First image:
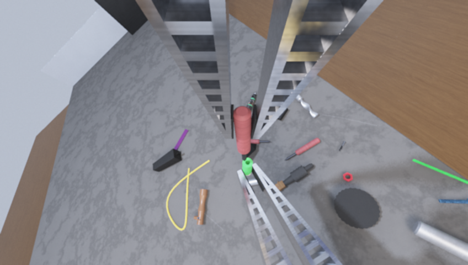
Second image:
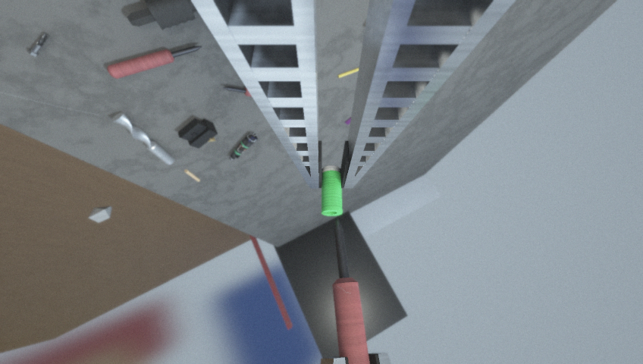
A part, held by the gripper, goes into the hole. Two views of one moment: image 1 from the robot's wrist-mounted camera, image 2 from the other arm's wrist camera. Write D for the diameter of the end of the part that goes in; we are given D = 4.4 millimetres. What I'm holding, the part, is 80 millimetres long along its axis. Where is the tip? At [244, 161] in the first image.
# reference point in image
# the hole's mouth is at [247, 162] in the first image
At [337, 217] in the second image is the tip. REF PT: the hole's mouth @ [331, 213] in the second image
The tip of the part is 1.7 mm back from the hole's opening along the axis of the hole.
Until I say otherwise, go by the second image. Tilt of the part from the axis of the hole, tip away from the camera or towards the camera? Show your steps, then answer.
Tip at [337, 217]
50 mm back along its center line: [352, 341]
If it were straight, that would be at [340, 340]
The difference has a component of 1.5 px towards the camera
At about 0.51 px/mm, that's 1.5 / 0.51 = 2.9 mm
Its back end leans asin(2.9 / 50) = 3° that way, so its tip points away from the camera
So: away
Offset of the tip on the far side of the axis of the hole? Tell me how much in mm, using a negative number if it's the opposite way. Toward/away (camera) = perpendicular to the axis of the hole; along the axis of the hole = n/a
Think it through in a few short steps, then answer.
The second image: tip at [337, 217], hole at [331, 213]
The first image: tip at [244, 161], hole at [247, 162]
Let g be the gap along the axis, d the offset away from the second image's camera, and s the offset to the right in the second image
s ≈ 2.4 mm
In the second image it looks 2.2 mm out along the axis: 0.96 g + 0.29 d = 2.2
In the first image it looks 1.1 mm out along the axis: 0.44 g + 0.73 d - 0.53 s = 1.1
Solving: g = 1.6 mm, d = 2.3 mm
So: 2.3
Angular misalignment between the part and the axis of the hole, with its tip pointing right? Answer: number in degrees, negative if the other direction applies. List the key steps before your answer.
Tip at [337, 217]
50 mm back along its center line: [352, 341]
If it were straight, that would be at [340, 340]
The difference has a component of 11.5 px right
At about 2.57 px/mm, that's 11.5 / 2.57 = 4.5 mm
Its back end leans asin(4.5 / 50) = 5° that way, so its tip points left
So: -5
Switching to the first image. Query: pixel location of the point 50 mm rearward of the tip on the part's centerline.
[243, 136]
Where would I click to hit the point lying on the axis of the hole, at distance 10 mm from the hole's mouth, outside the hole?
[248, 157]
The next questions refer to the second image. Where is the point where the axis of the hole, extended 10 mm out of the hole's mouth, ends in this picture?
[332, 234]
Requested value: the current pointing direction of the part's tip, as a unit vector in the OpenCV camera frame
[-0.09, -0.88, 0.46]
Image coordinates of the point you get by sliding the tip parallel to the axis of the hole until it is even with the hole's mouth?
[336, 214]
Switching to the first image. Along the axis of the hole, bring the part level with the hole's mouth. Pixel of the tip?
[244, 161]
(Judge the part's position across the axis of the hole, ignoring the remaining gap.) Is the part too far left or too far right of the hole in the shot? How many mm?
Left, 3.2 mm
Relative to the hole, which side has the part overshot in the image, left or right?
Left
